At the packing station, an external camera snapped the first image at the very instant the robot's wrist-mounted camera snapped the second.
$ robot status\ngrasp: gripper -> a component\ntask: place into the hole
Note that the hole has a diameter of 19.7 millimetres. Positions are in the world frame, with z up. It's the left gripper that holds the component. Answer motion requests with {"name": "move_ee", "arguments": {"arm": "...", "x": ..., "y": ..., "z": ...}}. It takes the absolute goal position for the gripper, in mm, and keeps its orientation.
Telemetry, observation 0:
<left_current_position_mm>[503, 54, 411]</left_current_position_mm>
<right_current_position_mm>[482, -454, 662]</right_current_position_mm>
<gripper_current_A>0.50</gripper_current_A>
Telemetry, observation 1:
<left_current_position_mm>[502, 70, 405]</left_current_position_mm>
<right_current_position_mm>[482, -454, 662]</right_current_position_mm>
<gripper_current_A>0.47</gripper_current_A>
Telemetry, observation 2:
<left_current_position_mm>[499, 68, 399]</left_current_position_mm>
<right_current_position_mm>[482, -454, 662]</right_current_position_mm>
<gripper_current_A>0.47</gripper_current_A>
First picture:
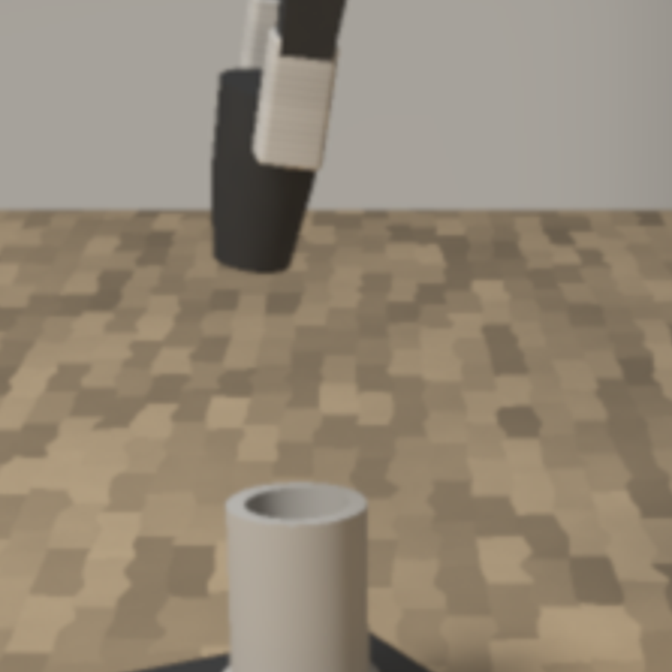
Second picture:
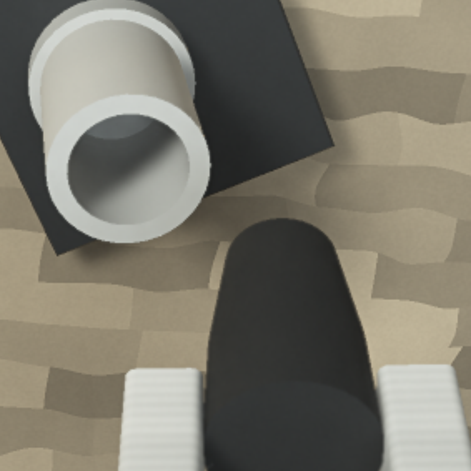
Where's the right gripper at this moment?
[482, -454, 662]
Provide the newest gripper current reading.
0.47 A
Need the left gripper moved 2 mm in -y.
{"name": "move_ee", "arguments": {"arm": "left", "x": 499, "y": 66, "z": 399}}
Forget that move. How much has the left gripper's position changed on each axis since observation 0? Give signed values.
[-4, 14, -12]
